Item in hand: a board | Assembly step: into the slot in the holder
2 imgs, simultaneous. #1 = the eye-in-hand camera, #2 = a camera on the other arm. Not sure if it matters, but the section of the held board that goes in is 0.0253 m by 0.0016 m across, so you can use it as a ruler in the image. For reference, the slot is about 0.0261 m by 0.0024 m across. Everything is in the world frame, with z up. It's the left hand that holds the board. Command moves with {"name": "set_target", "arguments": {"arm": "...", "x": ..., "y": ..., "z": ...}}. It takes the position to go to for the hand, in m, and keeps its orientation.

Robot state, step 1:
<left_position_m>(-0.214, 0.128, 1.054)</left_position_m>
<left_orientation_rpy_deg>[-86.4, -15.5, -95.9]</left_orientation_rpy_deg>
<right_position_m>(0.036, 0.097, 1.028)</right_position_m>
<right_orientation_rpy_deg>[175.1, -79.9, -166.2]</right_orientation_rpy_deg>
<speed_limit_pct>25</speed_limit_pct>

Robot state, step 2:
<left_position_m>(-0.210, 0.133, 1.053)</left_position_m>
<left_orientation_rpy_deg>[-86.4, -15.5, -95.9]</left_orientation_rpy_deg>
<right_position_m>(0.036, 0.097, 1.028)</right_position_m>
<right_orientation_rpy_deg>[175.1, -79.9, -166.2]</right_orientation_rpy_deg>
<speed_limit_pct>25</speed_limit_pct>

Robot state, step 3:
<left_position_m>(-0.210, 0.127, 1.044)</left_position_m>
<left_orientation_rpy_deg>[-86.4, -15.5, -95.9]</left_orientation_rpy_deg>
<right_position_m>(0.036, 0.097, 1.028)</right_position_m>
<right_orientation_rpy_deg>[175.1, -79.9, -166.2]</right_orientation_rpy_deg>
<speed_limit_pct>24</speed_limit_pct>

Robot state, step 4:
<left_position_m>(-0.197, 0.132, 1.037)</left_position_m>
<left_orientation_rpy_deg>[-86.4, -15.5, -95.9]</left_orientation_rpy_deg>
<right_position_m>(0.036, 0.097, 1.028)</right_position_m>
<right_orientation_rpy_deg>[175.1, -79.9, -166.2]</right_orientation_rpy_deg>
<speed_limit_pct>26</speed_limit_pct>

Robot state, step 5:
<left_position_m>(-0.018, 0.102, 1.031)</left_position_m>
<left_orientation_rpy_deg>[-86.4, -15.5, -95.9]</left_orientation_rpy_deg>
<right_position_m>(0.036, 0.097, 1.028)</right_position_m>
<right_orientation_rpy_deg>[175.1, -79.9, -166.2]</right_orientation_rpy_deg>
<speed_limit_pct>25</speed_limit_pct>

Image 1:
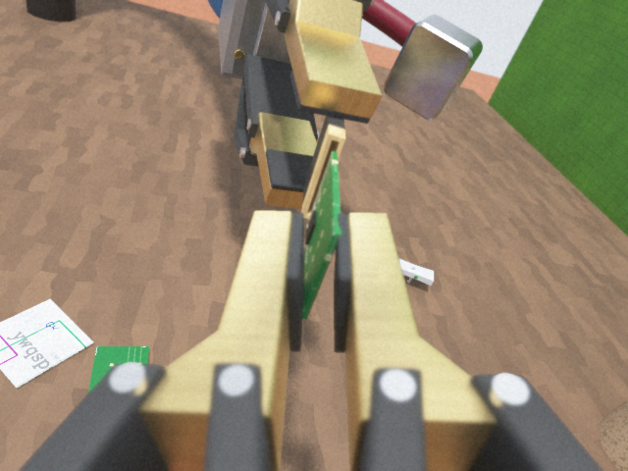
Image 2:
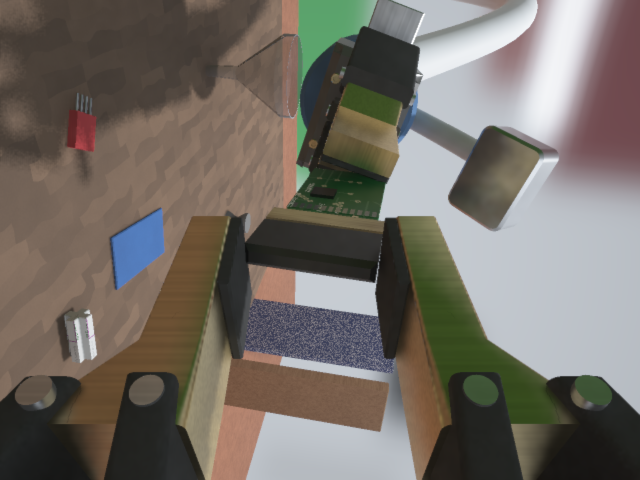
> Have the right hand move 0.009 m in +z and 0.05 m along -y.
{"name": "set_target", "arguments": {"arm": "right", "x": 0.036, "y": 0.047, "z": 1.037}}
